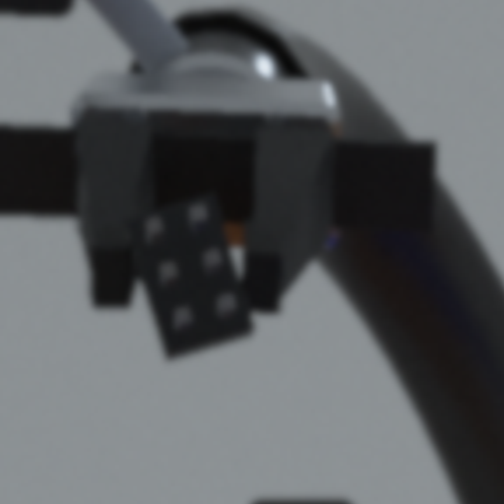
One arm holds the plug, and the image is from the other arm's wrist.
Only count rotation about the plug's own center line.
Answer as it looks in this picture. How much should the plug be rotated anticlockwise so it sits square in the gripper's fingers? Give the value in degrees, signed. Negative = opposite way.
-18.4

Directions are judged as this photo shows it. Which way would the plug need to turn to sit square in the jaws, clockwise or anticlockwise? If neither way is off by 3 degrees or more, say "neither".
Clockwise

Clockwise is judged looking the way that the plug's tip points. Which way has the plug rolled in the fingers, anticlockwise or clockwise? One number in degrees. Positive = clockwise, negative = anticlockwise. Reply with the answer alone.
18.4
